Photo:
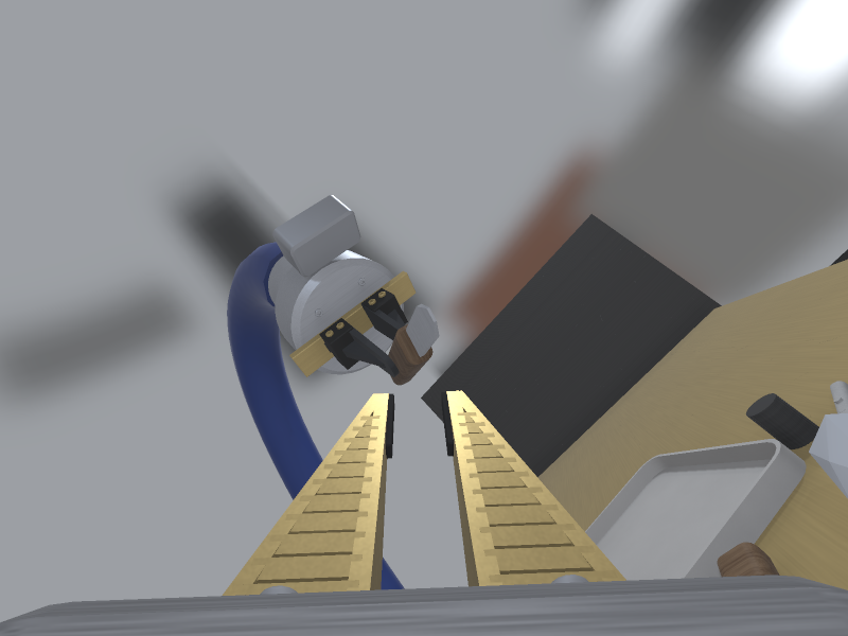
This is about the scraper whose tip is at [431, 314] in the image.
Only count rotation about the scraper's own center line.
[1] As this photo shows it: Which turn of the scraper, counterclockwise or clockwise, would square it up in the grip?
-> Counterclockwise
